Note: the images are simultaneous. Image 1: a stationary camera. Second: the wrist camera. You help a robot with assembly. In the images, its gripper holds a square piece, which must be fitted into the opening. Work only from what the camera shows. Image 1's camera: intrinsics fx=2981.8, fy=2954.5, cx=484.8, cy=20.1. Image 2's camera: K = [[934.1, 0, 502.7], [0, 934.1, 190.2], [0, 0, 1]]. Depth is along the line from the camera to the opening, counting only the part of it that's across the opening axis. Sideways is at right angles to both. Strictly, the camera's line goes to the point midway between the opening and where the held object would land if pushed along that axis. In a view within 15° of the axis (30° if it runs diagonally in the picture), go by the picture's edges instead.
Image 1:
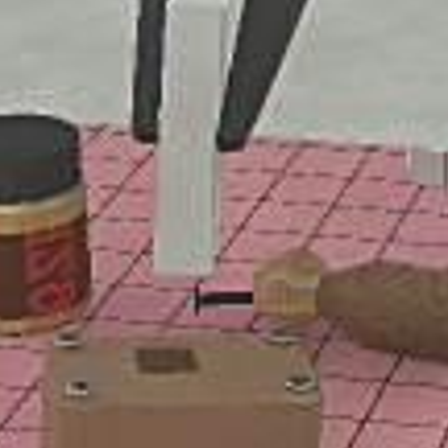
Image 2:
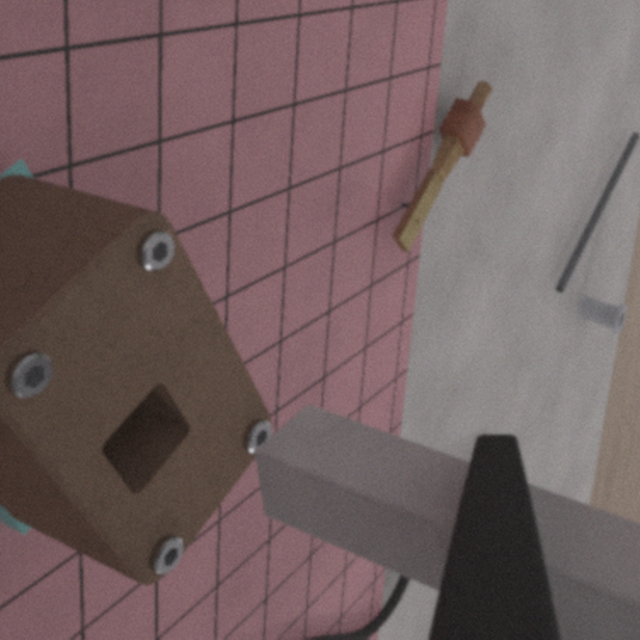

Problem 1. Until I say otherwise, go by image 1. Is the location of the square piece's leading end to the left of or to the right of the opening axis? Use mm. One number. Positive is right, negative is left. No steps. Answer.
2.8

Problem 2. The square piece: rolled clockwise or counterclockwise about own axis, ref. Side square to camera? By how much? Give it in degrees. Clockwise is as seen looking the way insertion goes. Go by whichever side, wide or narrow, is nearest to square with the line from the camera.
Hard to tell from this view: probably between 14° clockwise and 20° counterclockwise. I'd look again from closer, or from another side.

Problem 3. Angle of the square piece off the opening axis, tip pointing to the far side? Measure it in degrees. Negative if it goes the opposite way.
0

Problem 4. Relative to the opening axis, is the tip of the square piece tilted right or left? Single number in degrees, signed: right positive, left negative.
0

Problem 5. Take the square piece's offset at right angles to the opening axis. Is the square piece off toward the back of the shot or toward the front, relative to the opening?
Toward the front

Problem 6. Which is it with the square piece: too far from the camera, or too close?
Too close to the camera, 4.0 mm.

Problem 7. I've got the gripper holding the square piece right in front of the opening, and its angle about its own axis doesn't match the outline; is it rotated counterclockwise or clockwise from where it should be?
It's rotated 18° clockwise from where it should be.

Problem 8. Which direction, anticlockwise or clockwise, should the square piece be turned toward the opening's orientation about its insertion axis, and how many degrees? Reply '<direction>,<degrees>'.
anticlockwise,18
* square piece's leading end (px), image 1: [184, 265]
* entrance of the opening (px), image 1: [167, 359]
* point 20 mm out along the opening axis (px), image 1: [171, 278]
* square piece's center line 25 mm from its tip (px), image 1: [190, 160]
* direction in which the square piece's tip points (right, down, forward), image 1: [-0.08, 0.95, 0.31]
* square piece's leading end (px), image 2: [284, 457]
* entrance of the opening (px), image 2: [148, 438]
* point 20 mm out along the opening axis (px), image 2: [244, 478]
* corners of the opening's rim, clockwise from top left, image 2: [160, 379], [192, 429], [135, 498], [99, 448]
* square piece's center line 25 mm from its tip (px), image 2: [426, 513]
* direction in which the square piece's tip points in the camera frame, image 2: [-0.88, -0.19, 0.43]
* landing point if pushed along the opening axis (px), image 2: [162, 408]
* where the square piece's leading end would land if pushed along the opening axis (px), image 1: [179, 368]
